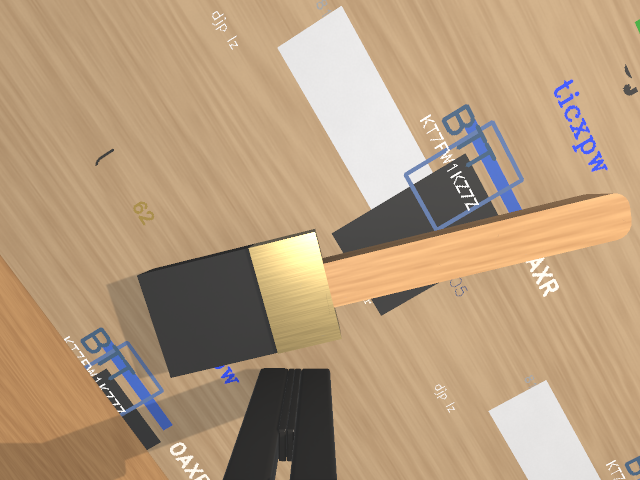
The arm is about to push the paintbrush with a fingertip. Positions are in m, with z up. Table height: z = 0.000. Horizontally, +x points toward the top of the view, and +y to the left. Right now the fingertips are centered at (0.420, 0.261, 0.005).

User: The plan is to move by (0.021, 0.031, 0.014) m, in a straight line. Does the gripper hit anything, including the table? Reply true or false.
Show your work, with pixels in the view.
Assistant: Path of the gripper's tip: (295, 380) to (208, 349)
Height above the table: 0.005 m to 0.019 m
After 0.013 m, a finger hits the paintbrush at (233, 362).
Answer: true

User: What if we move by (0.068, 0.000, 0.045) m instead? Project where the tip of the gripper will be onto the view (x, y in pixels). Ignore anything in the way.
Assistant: (279, 235)

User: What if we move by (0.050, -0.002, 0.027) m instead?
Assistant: (292, 284)
